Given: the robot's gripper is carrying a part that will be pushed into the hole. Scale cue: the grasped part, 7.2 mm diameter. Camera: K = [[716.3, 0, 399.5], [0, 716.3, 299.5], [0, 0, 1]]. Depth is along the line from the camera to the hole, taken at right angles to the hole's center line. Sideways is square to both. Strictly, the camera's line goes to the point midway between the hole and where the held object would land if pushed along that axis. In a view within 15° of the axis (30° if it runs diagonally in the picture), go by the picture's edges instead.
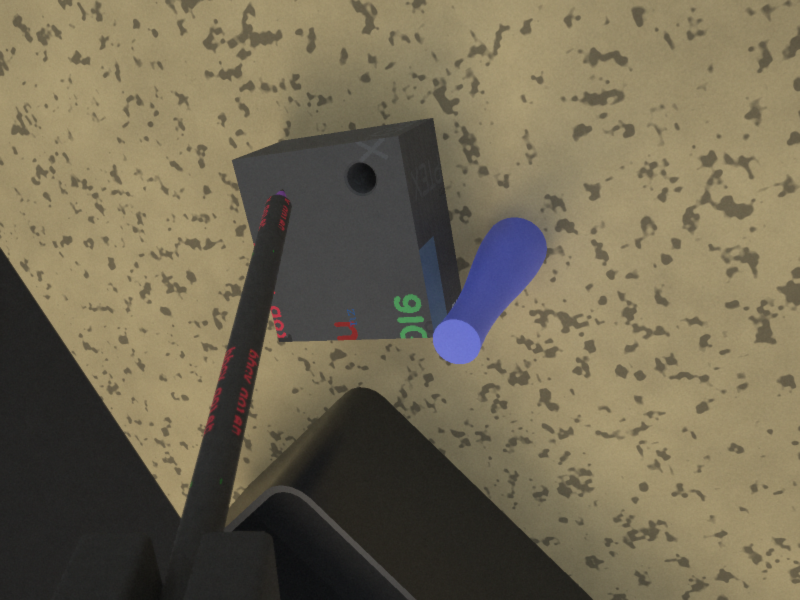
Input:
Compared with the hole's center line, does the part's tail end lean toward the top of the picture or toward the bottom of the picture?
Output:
down

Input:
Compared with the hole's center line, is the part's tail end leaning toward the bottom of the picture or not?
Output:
yes

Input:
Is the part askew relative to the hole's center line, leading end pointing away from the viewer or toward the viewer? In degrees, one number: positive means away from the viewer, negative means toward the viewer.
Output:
10.4

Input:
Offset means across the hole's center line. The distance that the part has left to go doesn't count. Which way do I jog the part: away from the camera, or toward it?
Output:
toward

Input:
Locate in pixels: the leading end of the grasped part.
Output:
(282, 190)

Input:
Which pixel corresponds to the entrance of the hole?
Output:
(360, 178)

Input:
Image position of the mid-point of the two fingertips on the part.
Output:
(188, 585)

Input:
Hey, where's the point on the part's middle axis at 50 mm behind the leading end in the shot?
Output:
(257, 296)

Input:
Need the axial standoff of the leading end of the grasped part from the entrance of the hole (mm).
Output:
20.6 mm

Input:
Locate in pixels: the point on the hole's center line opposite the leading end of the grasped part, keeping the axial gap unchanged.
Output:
(332, 195)

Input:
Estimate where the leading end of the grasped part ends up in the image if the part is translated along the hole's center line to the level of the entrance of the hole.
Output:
(313, 174)

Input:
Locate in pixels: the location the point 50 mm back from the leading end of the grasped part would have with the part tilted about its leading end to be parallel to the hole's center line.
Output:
(177, 243)
